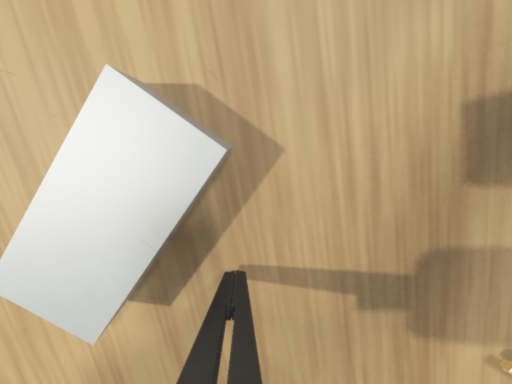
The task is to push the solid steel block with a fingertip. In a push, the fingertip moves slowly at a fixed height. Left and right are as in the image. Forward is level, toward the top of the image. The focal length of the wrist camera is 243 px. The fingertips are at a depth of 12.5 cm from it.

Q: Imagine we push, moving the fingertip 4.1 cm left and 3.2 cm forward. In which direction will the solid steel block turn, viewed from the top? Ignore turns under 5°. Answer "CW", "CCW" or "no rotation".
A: no rotation
